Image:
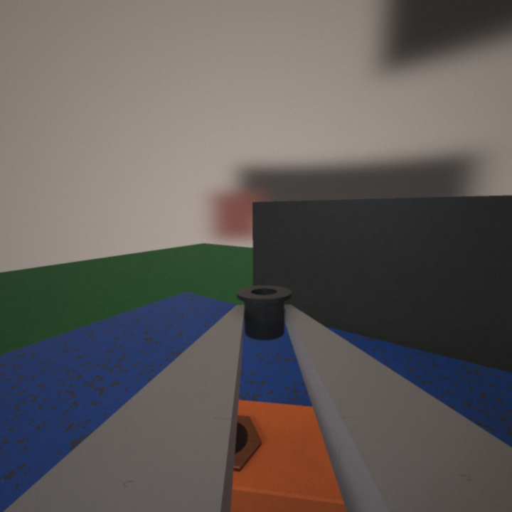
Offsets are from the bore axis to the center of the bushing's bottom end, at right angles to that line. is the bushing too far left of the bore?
no

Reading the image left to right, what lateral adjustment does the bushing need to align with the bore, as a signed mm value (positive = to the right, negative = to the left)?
-17.9 mm

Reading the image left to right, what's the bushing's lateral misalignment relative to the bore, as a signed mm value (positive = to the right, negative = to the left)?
+17.9 mm

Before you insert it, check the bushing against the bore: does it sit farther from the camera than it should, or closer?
Farther

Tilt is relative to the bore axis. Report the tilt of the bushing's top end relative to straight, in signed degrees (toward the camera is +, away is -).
-3.9°
